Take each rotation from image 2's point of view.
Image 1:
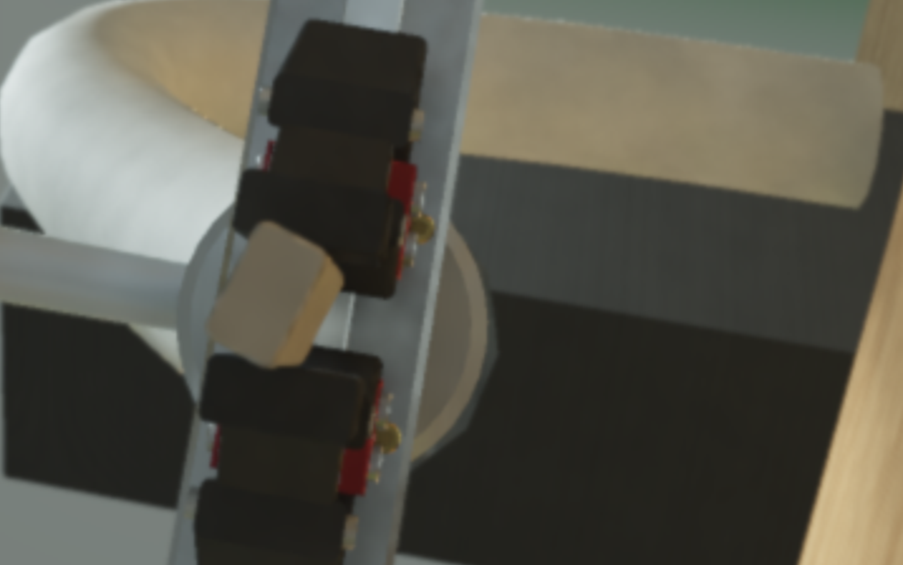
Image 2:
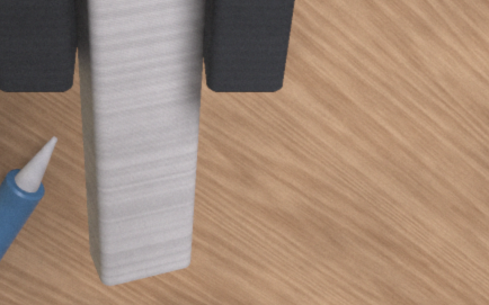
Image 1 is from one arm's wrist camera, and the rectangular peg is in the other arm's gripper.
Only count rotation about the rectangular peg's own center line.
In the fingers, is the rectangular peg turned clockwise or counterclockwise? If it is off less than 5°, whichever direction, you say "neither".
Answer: Counterclockwise
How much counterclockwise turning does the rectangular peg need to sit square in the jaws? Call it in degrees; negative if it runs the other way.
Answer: -18
